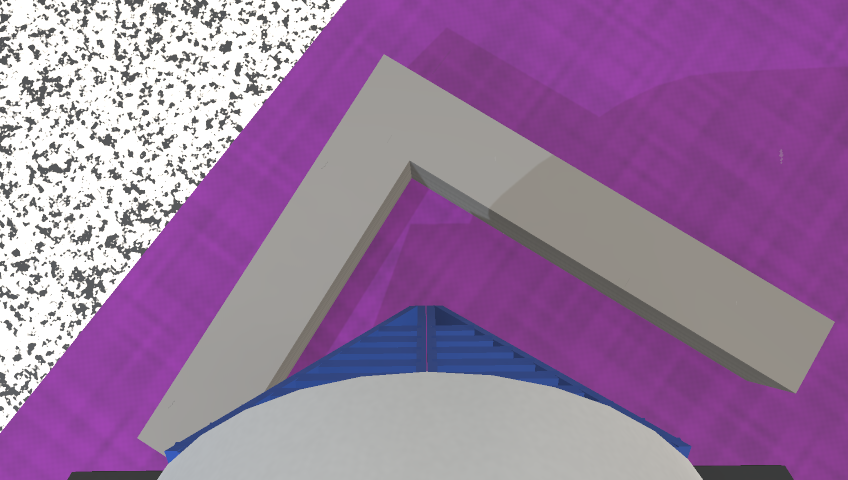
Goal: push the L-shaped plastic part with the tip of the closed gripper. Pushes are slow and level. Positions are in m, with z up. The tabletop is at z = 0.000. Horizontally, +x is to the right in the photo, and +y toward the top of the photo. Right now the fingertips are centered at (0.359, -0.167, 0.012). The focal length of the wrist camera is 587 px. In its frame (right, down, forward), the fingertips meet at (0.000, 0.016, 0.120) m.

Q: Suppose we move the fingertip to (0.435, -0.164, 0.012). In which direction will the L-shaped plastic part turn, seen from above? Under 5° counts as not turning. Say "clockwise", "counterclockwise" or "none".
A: counterclockwise

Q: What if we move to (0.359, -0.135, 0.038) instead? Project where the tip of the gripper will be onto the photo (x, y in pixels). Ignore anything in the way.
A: (426, 123)

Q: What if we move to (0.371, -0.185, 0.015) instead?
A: (485, 408)

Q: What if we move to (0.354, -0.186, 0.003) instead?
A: (402, 401)
